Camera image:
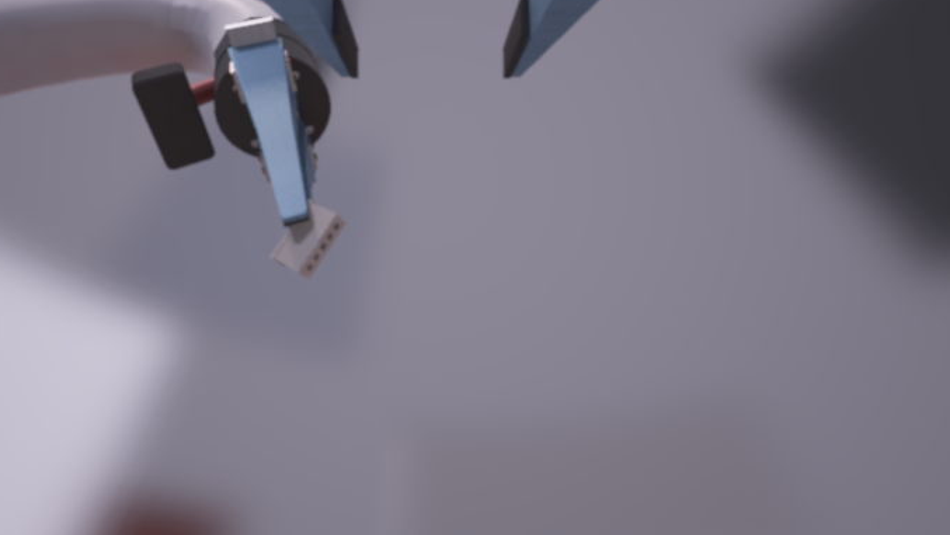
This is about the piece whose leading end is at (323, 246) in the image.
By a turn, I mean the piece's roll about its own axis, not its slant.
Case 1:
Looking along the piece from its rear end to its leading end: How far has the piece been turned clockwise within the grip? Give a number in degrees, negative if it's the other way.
29
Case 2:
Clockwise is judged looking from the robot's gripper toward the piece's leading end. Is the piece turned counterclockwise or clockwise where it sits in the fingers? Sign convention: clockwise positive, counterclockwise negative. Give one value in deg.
29
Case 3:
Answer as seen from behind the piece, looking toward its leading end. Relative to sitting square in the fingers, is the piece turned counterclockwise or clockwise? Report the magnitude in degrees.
Clockwise, 29°
